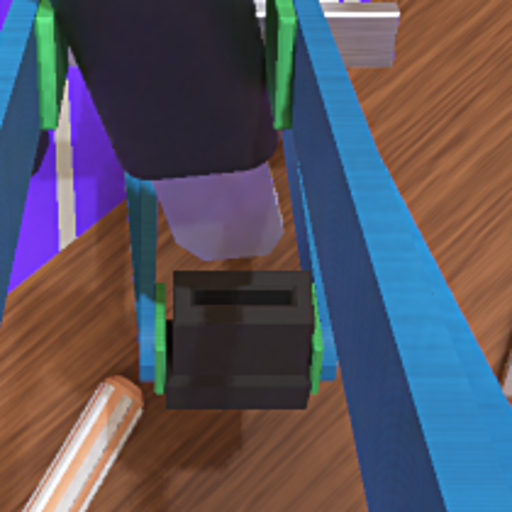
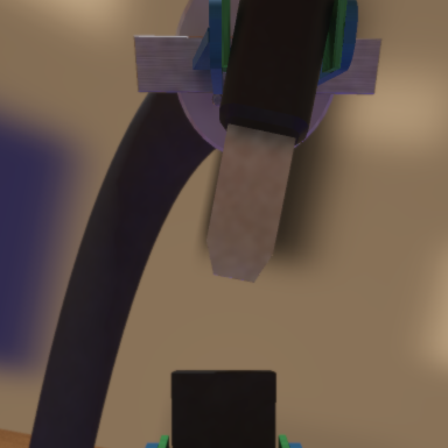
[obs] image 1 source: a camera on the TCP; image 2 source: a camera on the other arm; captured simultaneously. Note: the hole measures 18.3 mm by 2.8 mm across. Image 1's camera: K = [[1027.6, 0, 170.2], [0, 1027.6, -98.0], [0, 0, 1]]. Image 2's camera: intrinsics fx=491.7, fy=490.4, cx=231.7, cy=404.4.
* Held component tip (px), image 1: [236, 255]
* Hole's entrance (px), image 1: [243, 296]
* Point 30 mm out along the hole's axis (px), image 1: [252, 212]
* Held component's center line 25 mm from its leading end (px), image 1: [212, 179]
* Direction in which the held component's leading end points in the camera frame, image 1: [0.19, 0.69, 0.70]
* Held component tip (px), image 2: [233, 278]
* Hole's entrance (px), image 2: [223, 370]
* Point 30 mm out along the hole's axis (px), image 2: [223, 250]
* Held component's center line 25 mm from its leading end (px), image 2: [252, 180]
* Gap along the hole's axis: 2.38 cm
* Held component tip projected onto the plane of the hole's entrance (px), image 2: [233, 370]
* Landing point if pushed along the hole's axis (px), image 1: [230, 318]

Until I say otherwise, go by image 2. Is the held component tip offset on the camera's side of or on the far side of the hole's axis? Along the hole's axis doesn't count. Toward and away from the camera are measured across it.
Far side

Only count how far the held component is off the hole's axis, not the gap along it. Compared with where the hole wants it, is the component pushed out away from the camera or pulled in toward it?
Pushed out

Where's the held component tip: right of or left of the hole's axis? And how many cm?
Right, 0.26 cm

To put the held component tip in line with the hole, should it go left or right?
Left

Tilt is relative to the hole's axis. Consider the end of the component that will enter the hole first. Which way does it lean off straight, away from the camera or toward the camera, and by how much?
Toward the camera, 1.5°

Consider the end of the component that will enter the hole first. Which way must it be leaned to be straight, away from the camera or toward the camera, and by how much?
Away from the camera, 1.5°

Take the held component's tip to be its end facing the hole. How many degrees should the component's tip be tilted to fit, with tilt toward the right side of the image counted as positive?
10.9°

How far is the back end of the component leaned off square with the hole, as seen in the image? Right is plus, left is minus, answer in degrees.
10.9°

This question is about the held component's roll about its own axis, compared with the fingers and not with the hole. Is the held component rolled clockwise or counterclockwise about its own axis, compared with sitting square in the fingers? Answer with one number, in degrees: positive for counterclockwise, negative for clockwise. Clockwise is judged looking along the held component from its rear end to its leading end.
0.1

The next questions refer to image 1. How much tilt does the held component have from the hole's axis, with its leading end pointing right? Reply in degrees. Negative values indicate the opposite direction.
10.6

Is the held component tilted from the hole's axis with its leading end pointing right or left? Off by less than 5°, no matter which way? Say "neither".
Right
